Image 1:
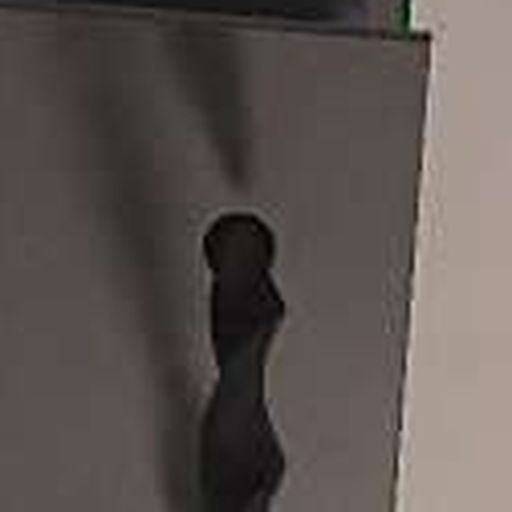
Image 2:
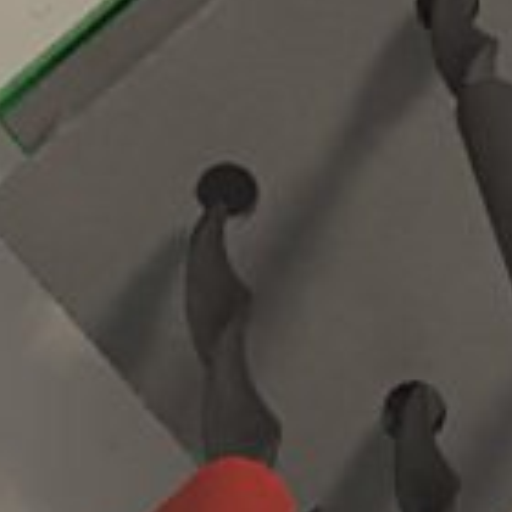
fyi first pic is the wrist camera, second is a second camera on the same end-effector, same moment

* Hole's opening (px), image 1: (239, 248)
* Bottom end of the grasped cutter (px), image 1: (249, 257)
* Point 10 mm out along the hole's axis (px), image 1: (244, 325)
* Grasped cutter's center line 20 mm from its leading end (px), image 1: (243, 457)
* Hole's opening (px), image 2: (226, 195)
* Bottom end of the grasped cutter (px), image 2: (208, 231)
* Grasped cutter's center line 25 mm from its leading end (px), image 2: (242, 439)
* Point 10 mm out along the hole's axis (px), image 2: (227, 262)
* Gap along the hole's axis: 4.3 mm
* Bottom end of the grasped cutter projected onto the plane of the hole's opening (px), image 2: (208, 203)
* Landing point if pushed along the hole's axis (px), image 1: (247, 227)

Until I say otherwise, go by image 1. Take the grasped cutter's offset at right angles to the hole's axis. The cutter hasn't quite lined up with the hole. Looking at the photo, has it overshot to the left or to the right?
It has overshot to the right.

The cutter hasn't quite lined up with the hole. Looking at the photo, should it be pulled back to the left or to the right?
It should be pulled back to the left.

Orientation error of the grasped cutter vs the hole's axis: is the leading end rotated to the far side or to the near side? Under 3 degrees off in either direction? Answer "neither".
Near side

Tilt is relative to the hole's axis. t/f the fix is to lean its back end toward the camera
true

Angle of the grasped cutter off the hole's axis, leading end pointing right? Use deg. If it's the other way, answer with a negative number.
4

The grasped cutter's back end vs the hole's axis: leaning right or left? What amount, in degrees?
Left, 4 degrees

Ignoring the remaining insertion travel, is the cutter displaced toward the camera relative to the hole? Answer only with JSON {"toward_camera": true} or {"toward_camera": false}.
{"toward_camera": true}

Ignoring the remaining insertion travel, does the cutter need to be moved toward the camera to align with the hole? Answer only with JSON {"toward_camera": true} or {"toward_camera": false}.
{"toward_camera": false}
